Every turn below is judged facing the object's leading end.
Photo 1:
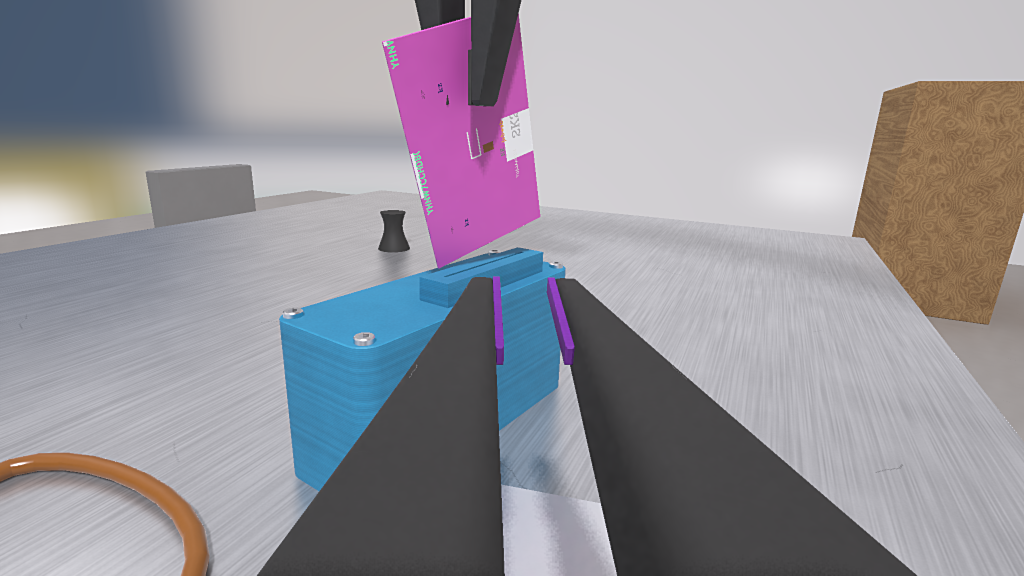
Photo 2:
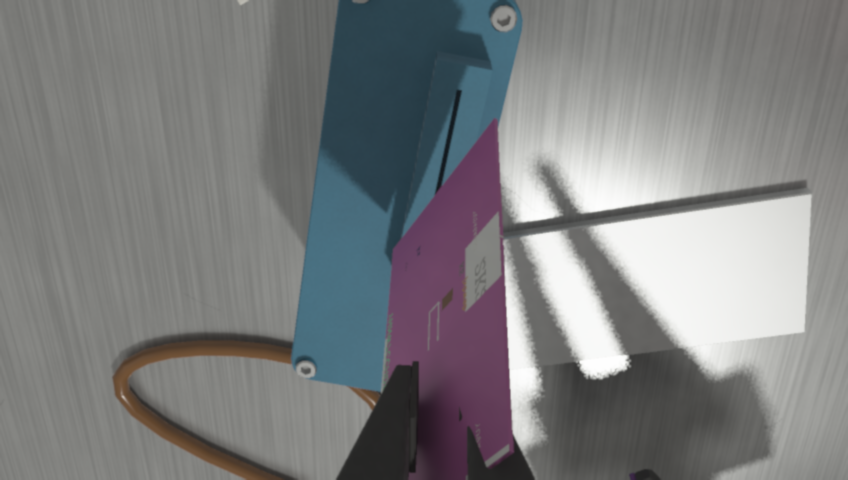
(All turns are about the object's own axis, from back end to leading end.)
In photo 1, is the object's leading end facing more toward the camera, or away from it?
away
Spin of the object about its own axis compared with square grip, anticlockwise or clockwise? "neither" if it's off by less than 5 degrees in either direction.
anticlockwise
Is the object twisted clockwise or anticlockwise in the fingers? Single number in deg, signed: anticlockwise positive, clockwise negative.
+28
